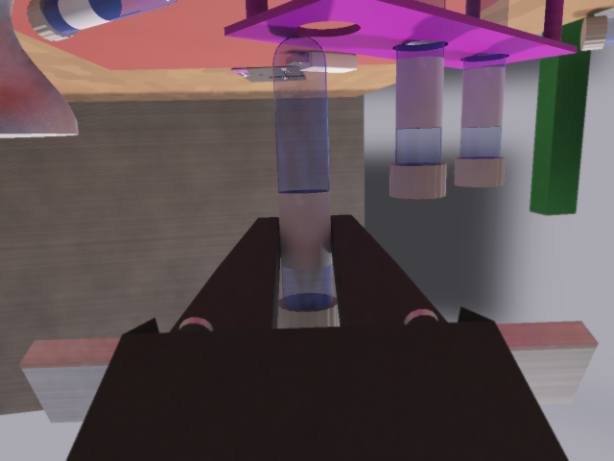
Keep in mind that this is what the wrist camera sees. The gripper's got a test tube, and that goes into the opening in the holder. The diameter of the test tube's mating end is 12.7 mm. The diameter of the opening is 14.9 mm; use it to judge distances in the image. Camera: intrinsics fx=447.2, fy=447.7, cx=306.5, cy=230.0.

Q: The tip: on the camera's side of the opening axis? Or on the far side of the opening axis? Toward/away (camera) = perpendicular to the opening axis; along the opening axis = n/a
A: far side

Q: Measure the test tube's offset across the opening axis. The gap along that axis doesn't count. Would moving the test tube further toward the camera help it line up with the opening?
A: Yes

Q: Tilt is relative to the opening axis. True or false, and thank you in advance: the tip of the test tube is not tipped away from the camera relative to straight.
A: False

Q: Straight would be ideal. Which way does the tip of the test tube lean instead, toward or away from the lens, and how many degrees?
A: Away from the lens, 3°

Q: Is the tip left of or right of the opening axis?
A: left
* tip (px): (298, 36)
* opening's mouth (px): (327, 29)
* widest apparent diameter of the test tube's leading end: 11 px
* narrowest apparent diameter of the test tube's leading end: 3 px
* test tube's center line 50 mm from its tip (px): (305, 246)
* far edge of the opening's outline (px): (326, 37)
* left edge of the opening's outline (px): (294, 31)
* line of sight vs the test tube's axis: 76°
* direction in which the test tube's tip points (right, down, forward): [-0.03, -0.99, -0.16]
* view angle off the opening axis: 78°
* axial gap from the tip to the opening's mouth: 0.2 mm
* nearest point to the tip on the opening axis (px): (327, 30)
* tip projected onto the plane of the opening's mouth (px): (298, 35)
